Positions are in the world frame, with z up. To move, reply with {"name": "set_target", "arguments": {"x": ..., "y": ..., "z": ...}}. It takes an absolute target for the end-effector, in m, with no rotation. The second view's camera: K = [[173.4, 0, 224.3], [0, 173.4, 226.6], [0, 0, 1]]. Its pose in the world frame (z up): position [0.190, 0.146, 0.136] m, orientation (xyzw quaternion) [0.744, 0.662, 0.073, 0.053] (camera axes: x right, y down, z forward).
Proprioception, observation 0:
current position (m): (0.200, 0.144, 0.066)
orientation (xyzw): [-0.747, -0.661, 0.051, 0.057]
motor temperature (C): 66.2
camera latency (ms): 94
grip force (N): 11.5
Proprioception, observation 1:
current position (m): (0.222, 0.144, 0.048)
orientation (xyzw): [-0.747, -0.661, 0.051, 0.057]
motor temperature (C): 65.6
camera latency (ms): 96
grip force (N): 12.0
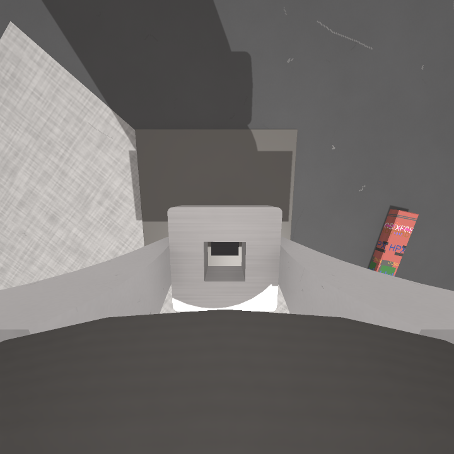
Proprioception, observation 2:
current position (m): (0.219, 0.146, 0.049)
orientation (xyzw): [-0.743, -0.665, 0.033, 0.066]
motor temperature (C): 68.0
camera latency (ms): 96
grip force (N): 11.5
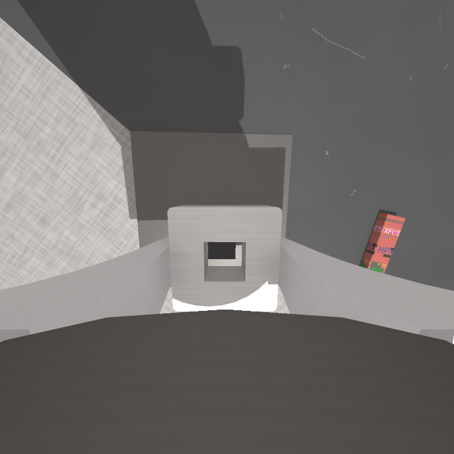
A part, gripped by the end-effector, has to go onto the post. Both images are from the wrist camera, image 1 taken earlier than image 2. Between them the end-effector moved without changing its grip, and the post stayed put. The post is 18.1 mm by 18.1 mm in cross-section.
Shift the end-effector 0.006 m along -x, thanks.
{"name": "set_target", "arguments": {"x": 0.213, "y": 0.146, "z": 0.049}}
